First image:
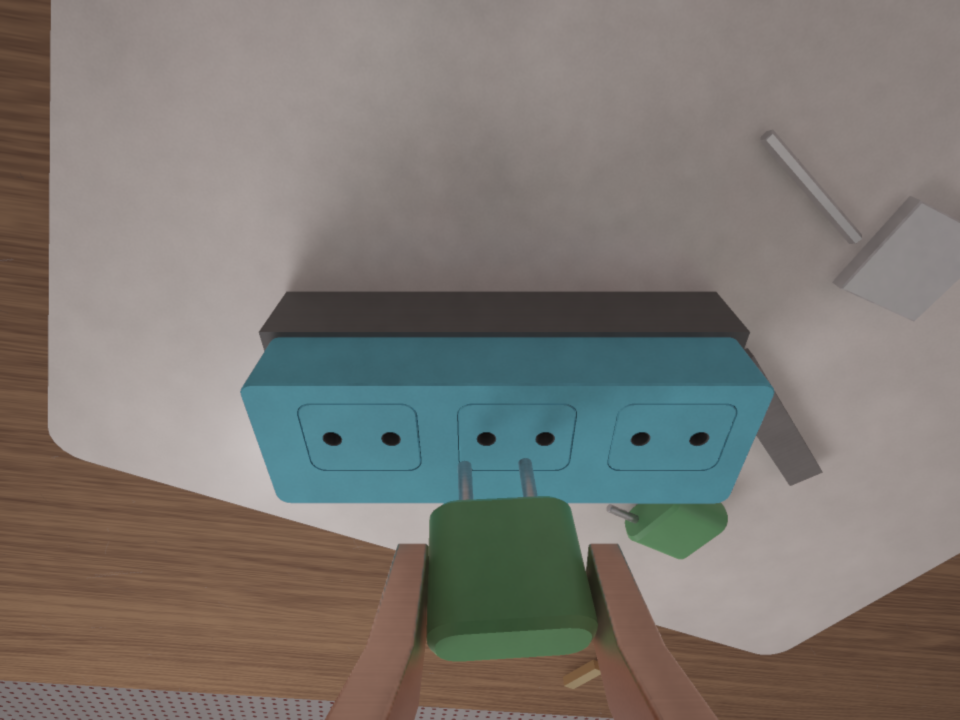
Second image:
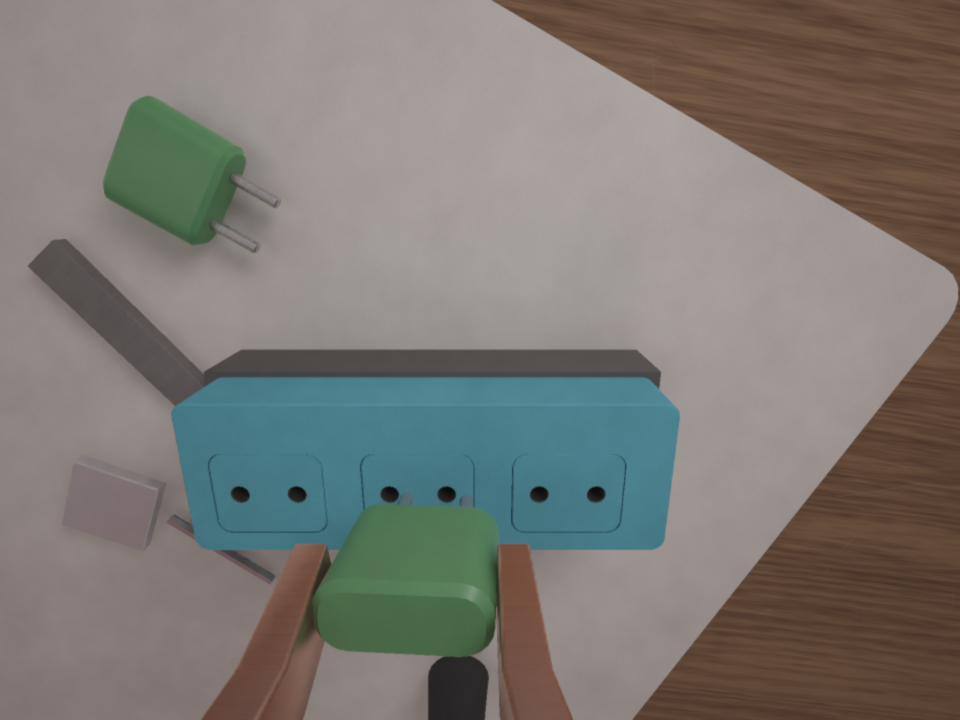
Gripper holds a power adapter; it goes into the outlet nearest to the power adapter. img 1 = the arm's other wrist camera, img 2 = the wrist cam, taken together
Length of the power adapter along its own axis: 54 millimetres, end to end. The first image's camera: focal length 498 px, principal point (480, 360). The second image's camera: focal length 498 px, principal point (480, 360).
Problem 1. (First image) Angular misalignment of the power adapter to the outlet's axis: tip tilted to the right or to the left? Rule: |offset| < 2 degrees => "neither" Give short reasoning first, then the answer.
Tip at (494, 462)
50 mm back along its center line: (511, 628)
If it were straight, that would be at (499, 622)
The difference has a component of 11.6 px to the right
At about 4.26 px/mm, that's 11.6 / 4.26 = 2.7 mm
Its tail end leans asin(2.7 / 50) = 3° that way, so its tip points to the left
Answer: Left
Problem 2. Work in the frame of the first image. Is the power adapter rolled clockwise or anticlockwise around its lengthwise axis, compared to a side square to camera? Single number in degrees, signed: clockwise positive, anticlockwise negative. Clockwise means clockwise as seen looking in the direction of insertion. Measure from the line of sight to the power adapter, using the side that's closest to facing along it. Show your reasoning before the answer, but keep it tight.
Across its tip, its midline runs from (457, 464) to (531, 461)
Square to the camera, that would run from (458, 466) to (531, 459)
So it's rolled about 5° clockwise
Answer: +5
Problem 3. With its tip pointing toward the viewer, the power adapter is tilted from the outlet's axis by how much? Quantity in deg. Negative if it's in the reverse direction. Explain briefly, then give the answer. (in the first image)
If it were straight, the power adapter would be seen about 47° from end-on
It's seen about 51° from end-on
Its tail end leans 51 - 47 = 4° away from the viewer, so its tip points toward the viewer
Answer: +4
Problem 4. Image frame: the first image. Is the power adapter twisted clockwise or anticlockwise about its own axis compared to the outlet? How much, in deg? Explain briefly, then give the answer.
Across its tip, its midline runs from (457, 464) to (531, 461)
Matched to the outlet, that would run from (457, 464) to (531, 461)
So it's rolled about 0°
Answer: 0 degrees
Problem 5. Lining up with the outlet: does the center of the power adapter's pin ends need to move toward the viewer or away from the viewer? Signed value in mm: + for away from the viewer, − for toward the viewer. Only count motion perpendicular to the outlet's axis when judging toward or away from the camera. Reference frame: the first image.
-2.5
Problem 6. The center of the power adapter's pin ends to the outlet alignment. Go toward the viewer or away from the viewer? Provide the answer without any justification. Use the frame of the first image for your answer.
Toward
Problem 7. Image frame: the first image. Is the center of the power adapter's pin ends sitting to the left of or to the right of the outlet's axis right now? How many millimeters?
7.2 mm left
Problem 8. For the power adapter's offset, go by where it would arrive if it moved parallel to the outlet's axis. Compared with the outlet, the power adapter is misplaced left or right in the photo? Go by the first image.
Left
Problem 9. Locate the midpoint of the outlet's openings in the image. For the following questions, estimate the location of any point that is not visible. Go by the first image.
(515, 439)
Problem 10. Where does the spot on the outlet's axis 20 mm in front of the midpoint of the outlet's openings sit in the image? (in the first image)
(519, 487)
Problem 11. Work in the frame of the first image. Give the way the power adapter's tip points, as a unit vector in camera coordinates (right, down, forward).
[-0.06, -0.63, 0.78]
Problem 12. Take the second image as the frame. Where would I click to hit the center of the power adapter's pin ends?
(437, 499)
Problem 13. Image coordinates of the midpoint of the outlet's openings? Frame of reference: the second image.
(418, 494)
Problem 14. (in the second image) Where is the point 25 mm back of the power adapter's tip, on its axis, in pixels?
(423, 545)
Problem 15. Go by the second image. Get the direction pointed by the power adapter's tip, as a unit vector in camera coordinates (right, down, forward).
[0.06, -0.23, 0.97]
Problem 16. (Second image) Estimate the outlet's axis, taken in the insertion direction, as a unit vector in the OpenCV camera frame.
[0.00, -0.29, 0.96]
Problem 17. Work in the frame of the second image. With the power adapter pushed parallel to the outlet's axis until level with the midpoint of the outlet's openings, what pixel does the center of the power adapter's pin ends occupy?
(438, 486)
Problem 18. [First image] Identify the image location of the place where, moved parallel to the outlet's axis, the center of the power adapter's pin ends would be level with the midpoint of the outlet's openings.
(494, 445)
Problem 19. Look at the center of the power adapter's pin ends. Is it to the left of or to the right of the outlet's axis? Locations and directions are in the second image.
Right
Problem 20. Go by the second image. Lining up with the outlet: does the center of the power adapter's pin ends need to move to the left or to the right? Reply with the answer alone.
Left
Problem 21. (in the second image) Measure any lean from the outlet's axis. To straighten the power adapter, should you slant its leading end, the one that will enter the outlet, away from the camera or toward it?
toward
